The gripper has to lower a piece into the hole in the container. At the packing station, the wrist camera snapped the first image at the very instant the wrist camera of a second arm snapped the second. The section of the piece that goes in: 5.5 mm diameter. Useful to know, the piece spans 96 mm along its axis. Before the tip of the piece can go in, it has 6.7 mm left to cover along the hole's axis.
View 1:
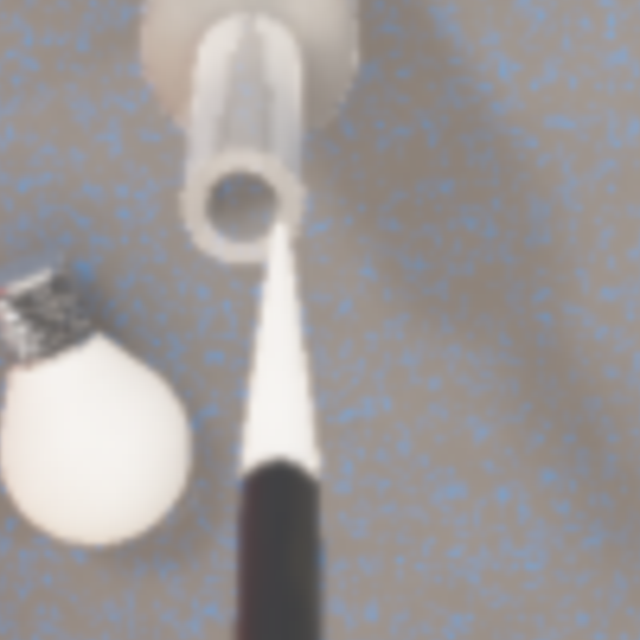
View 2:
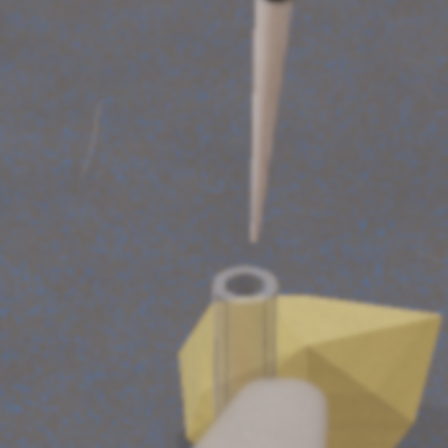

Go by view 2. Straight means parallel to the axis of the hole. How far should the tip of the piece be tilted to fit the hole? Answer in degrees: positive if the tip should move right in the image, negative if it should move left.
+4°
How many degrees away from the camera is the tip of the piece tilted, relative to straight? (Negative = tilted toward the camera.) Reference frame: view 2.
2°
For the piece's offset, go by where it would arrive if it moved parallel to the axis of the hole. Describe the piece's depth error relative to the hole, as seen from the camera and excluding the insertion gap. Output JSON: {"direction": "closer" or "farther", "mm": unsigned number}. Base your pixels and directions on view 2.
{"direction": "farther", "mm": 2.8}
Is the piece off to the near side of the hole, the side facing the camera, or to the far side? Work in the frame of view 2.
far
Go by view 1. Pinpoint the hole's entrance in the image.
[242, 207]
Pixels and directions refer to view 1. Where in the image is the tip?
[280, 231]
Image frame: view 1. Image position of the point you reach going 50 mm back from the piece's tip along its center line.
[279, 529]
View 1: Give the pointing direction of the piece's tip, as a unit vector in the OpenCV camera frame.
[-0.01, -0.49, 0.87]
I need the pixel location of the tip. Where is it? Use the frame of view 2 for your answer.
[254, 239]
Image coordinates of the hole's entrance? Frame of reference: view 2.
[245, 284]
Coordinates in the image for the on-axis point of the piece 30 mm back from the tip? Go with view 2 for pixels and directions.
[268, 76]
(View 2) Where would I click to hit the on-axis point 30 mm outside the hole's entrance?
[244, 120]
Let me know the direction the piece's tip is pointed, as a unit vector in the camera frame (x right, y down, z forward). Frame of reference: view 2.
[-0.12, 0.82, 0.56]
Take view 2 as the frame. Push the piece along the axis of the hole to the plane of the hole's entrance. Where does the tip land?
[254, 274]
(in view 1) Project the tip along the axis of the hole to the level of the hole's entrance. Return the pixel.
[280, 205]
